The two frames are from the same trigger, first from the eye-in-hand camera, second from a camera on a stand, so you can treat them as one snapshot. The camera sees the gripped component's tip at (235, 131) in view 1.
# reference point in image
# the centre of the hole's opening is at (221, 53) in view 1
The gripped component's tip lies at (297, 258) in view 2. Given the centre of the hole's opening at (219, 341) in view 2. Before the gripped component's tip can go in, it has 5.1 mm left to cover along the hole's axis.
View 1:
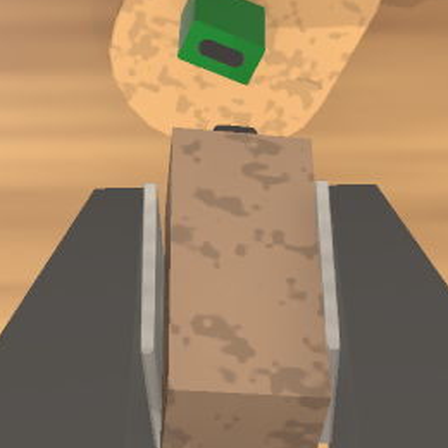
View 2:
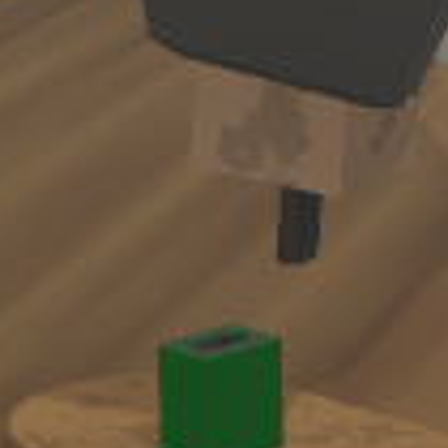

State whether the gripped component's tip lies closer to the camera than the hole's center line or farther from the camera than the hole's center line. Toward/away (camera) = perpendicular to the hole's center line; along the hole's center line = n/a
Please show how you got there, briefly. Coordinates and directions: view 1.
View 1: tip at (235, 131), hole at (221, 53)
View 2: tip at (297, 258), hole at (219, 341)
Let g be the gap along the axis, d the offset away from view 1's camera, and s the offset to the right in view 1
s ≈ 1.4 mm
In view 1 it looks 6.6 mm out along the axis: 0.55 g + 0.84 d - 0.01 s = 6.6
In view 2 it looks 4.9 mm out along the axis: 0.96 g - 0.1 d + 0.26 s = 4.9
Solving: g = 5.2 mm, d = 4.5 mm
Answer: farther
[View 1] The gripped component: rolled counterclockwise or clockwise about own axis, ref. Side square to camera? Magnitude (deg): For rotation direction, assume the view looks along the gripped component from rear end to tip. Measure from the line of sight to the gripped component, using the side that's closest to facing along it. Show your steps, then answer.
Across its tip, its midline runs from (212, 129) to (257, 133)
Square to the camera, that would run from (212, 132) to (257, 131)
So it's rolled about 7° clockwise
Answer: clockwise, 7 degrees
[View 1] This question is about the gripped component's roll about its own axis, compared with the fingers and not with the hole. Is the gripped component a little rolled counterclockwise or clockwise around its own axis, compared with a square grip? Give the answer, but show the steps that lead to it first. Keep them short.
Across its tip, its midline runs from (212, 129) to (257, 133)
Square in the fingers, that would run from (212, 132) to (257, 131)
So it's rolled about 7° clockwise
Answer: clockwise
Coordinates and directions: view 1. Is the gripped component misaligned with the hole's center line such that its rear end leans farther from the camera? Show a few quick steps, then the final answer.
If it were straight, the gripped component would be seen about 36° from end-on
It's seen about 41° from end-on
Its rear end leans 41 - 36 = 5° farther from the camera, so its tip points closer to the camera
Answer: yes
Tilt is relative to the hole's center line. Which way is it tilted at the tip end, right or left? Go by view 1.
left
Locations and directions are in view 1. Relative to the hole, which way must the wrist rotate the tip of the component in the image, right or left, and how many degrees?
Right, 2 degrees
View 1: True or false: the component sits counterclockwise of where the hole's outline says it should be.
True.
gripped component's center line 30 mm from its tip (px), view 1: (242, 404)
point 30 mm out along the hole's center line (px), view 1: (211, 287)
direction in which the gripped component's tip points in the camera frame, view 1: [-0.06, -0.81, 0.59]
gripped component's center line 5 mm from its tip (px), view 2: (302, 175)
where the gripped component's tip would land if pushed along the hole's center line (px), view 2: (299, 344)
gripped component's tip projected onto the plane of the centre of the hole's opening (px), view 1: (235, 97)
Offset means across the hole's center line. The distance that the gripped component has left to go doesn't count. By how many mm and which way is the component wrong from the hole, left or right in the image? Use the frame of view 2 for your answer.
4.7 mm right
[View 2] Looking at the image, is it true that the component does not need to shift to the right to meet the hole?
Yes
